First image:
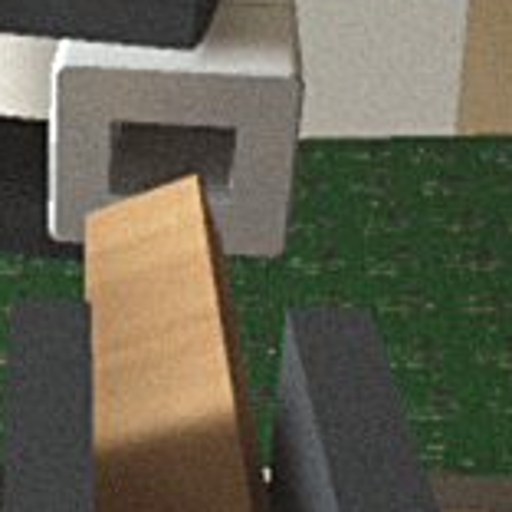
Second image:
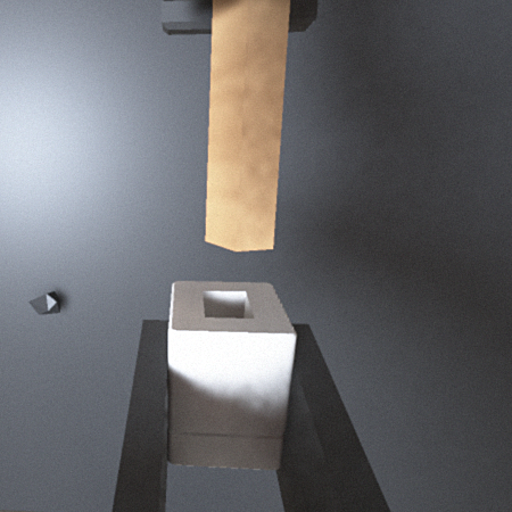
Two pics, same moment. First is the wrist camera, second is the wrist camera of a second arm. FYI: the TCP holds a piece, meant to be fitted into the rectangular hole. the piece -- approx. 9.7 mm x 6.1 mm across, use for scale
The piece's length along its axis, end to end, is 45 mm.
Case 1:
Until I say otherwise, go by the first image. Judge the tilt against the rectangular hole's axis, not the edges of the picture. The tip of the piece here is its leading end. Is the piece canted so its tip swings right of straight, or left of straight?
Left

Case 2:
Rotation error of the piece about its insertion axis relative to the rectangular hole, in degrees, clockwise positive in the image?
-23.7

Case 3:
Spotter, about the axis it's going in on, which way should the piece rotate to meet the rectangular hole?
Clockwise

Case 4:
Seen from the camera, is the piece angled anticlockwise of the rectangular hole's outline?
Yes

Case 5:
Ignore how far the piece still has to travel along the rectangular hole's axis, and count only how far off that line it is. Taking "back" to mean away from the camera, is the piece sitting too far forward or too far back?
too far back

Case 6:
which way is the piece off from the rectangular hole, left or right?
left
